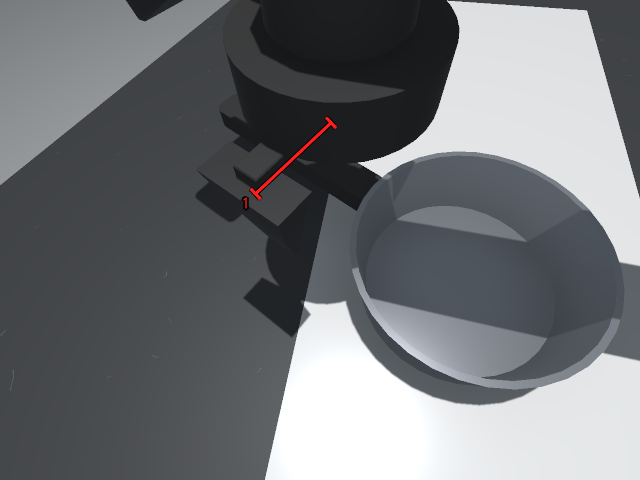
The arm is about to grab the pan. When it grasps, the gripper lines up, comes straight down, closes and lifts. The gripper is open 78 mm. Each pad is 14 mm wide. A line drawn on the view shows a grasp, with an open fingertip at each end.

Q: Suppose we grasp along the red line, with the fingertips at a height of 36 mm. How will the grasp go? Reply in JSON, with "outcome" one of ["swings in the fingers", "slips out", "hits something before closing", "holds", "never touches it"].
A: {"outcome": "swings in the fingers"}
